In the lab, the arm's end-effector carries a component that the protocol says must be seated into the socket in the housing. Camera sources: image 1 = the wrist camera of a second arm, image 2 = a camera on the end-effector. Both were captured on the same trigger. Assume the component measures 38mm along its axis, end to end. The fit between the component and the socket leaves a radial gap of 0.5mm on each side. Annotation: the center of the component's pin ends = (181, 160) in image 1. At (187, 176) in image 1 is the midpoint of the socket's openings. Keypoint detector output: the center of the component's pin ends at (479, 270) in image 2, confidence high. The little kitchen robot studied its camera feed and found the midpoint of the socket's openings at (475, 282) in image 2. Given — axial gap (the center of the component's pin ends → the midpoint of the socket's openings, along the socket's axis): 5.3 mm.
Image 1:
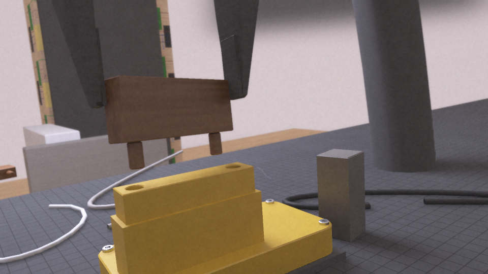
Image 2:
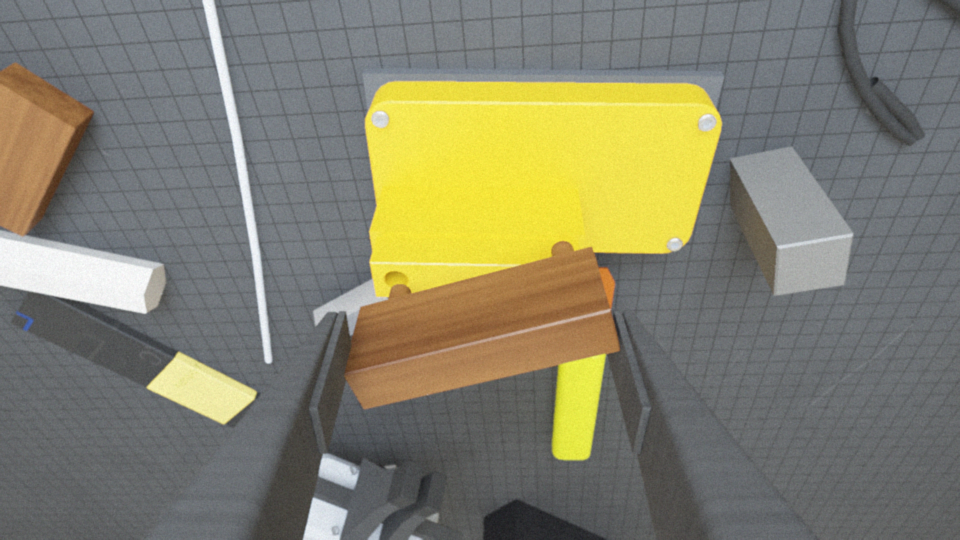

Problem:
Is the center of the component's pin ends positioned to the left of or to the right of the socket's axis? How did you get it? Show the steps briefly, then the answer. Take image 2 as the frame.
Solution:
Leading end at (479, 270), socket at (475, 282)
Gap along the axis ≈ 5.3 mm
Pushed straight in, it lands at (480, 258)
Its miss has a component of 3.4 px right
Scale that way ≈ 3.38 px/mm
Offset = 3.4 / 3.38 = 1.0 mm
Answer: right
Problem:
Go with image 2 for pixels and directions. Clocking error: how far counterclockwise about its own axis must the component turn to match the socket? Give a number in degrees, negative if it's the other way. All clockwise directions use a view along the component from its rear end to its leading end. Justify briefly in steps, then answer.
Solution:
Across its leading end, its midline runs from (391, 293) to (572, 246)
Matched to the socket, that would run from (384, 271) to (574, 270)
So it's rolled about 17° counterclockwise
Answer: -17
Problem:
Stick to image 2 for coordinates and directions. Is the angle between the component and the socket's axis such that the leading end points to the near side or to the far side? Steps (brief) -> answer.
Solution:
Leading end at (479, 270)
30 mm back along its center line: (479, 340)
If it were straight, that would be at (474, 351)
The difference has a component of 9.9 px to the near side
At about 2.74 px/mm, that's 9.9 / 2.74 = 3.6 mm
Its rear end leans asin(3.6 / 30) = 7° that way, so its leading end points to the far side
Answer: far side
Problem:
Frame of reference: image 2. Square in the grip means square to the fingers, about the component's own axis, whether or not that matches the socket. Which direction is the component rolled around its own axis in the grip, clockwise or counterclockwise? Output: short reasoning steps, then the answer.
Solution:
Across its leading end, its midline runs from (391, 293) to (572, 246)
Square in the fingers, that would run from (384, 270) to (574, 270)
So it's rolled about 18° counterclockwise
Answer: counterclockwise
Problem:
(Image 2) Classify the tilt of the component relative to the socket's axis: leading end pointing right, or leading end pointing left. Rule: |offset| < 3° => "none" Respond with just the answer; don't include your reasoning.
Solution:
none
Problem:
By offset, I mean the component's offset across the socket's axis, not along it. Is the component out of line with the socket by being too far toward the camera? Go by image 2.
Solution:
Yes
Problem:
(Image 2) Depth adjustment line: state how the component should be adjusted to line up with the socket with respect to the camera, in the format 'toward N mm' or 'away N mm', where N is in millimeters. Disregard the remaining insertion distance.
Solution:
away 9.6 mm
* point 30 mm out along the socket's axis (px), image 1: (181, 109)
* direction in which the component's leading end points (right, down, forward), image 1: [0.10, 0.99, 0.04]
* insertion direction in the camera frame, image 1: [0.07, 0.99, 0.16]
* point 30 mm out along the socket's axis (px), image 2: (470, 359)
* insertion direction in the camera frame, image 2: [0.04, -0.66, 0.75]
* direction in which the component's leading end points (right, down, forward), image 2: [0.00, -0.56, 0.83]
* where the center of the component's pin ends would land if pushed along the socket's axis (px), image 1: (182, 172)
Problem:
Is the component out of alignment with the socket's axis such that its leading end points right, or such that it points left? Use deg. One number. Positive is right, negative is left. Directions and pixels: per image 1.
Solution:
1
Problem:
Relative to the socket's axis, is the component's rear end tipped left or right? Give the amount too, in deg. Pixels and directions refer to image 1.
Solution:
left, 1°
